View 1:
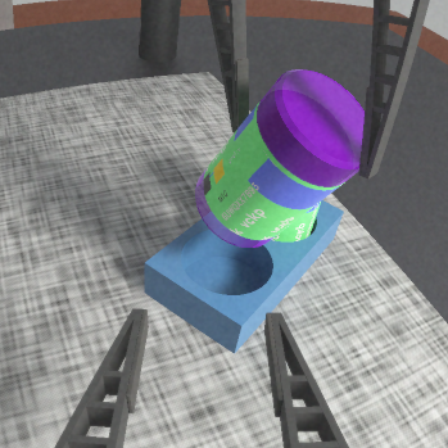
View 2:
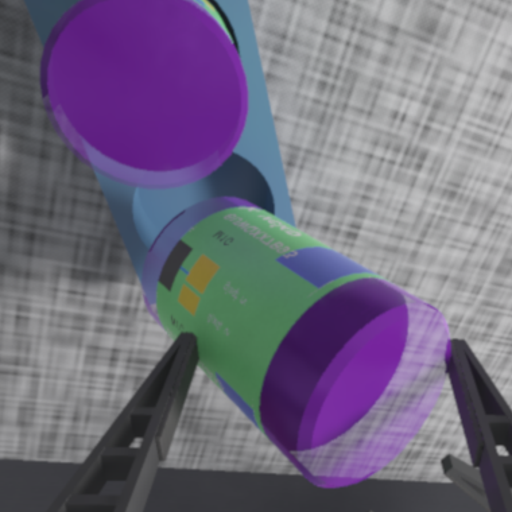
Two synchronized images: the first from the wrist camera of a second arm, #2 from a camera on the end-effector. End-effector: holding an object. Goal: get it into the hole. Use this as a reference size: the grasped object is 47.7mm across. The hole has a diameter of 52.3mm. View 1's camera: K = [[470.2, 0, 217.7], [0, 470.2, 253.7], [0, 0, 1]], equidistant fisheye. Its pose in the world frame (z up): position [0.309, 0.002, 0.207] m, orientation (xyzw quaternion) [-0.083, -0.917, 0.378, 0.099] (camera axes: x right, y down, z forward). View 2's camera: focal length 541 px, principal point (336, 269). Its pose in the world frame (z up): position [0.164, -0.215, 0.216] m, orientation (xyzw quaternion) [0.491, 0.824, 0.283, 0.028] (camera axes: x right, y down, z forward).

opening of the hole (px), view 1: (227, 259)
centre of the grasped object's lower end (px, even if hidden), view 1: (237, 205)
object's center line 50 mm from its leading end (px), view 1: (291, 152)
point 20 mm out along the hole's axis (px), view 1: (232, 233)
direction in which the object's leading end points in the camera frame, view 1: [-0.42, 0.37, 0.82]
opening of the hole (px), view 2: (206, 213)
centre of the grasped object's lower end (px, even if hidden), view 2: (211, 267)
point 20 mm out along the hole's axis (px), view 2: (207, 237)
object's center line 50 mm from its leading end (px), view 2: (309, 342)
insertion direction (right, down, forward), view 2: [-0.23, -0.49, 0.84]
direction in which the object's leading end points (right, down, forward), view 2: [-0.65, -0.39, 0.65]
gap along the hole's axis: 39.6 mm
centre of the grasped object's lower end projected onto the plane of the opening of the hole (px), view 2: (207, 215)
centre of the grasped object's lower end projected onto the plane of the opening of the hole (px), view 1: (227, 261)

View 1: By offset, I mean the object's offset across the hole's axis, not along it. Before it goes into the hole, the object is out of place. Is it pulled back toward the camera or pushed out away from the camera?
Pulled back

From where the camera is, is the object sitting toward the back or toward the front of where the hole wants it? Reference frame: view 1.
front
